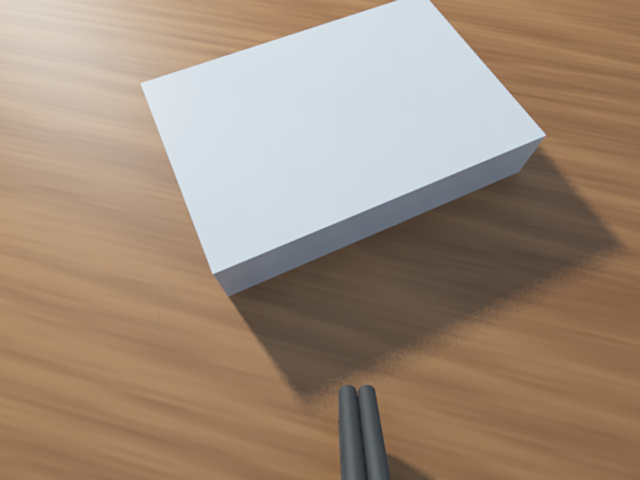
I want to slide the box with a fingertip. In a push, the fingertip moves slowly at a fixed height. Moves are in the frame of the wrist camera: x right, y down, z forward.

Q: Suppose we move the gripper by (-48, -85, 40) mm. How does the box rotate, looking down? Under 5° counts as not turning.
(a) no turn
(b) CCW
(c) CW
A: c

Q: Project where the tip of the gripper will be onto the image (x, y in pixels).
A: (221, 143)

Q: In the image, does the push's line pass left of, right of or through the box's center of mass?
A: Left of it
